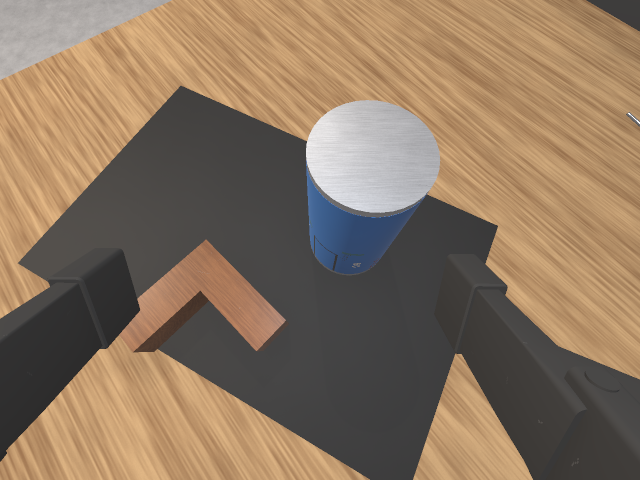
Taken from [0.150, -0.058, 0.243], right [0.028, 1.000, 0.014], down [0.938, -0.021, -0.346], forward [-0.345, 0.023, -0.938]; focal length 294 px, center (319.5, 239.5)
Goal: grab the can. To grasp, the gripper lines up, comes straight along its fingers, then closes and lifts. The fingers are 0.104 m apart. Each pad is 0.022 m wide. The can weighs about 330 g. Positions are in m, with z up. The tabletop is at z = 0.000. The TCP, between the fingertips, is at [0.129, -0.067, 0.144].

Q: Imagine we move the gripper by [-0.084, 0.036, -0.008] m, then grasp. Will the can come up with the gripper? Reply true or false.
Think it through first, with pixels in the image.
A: Open fingertips: [257, 105] and [479, 110]
Their height above the table: 0.135 m
Way in: clear.
Between the pads: nothing. They close 0.007 m to the side of it.
Answer: false

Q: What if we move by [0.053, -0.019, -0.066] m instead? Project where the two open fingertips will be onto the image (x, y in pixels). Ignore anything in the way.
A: [150, 420] and [365, 422]

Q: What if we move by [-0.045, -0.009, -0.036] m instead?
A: [173, 210] and [378, 213]

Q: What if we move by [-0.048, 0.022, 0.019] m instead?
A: [194, 125] and [504, 131]

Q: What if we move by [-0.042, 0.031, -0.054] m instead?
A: [259, 227] and [443, 230]

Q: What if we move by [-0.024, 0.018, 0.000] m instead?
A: [194, 215] and [476, 220]

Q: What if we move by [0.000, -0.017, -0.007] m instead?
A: [96, 286] and [386, 290]
